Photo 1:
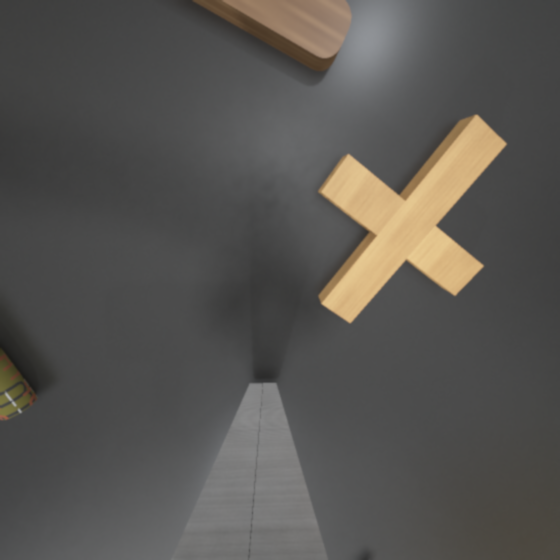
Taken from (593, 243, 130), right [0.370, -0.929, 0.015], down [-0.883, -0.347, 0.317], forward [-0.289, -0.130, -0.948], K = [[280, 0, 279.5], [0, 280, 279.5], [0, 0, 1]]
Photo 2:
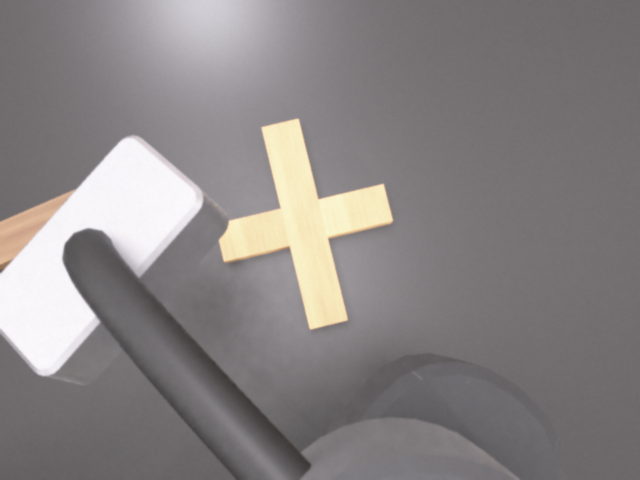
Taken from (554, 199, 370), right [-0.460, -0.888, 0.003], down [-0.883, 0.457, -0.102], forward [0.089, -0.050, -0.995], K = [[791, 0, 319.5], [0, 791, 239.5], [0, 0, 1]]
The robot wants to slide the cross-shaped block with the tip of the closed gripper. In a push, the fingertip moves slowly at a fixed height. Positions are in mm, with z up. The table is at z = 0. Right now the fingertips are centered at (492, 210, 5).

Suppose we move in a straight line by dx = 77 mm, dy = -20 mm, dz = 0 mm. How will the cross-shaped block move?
It slides along with almost no turn.

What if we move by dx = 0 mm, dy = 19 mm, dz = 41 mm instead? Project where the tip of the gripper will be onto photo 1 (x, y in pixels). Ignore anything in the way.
(213, 447)

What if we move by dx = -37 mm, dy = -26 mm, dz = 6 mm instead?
(281, 461)

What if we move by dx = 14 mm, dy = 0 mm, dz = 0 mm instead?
(272, 370)
